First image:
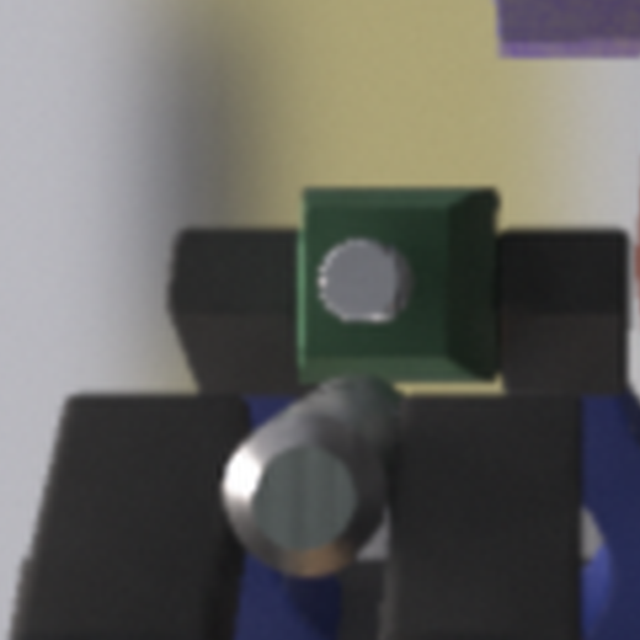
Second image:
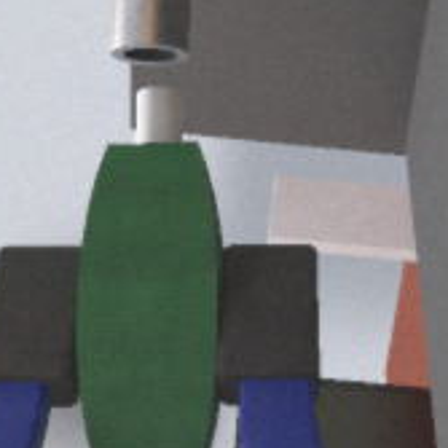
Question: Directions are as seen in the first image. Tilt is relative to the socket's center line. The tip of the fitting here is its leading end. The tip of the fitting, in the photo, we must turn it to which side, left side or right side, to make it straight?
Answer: right
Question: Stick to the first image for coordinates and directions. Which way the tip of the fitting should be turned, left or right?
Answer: It should be turned to the right.
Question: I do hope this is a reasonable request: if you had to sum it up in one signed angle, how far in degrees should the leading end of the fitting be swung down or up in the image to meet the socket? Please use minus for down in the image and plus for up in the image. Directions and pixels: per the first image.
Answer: -3°
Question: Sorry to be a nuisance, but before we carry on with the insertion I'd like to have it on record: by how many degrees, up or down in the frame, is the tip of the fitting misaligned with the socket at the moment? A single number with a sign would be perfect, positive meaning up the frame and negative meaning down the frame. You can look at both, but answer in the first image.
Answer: +3°
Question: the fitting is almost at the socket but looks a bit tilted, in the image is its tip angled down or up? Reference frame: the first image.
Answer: its tip is angled up.
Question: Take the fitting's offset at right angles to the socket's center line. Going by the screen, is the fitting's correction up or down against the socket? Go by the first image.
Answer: The correction is down on the screen.
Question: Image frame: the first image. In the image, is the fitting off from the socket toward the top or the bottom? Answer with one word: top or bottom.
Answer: top
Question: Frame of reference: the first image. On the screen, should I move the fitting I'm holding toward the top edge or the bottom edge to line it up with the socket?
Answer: bottom
